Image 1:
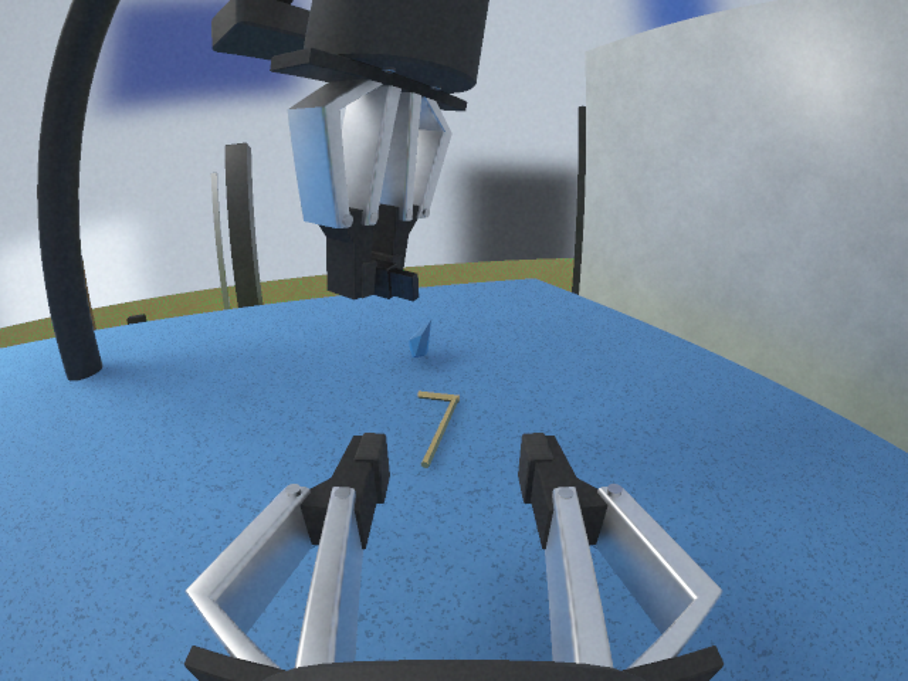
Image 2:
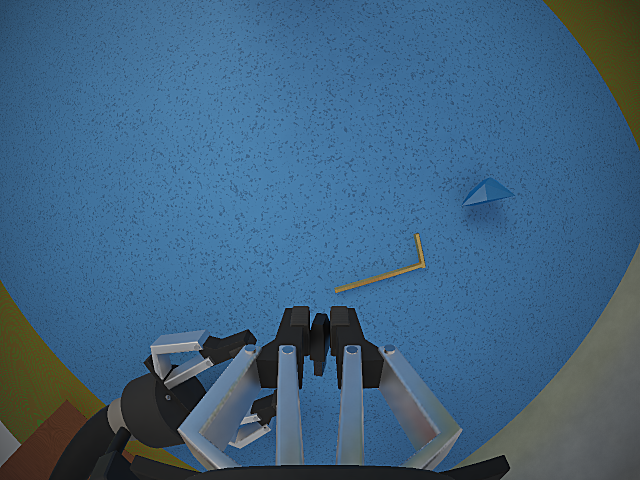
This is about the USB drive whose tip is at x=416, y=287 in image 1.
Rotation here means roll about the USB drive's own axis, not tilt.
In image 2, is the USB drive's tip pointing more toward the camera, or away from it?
away

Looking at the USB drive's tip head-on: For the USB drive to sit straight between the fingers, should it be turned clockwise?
yes

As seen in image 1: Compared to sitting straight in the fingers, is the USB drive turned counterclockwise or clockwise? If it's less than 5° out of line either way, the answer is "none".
counterclockwise

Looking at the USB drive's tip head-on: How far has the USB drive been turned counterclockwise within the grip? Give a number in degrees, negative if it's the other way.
13
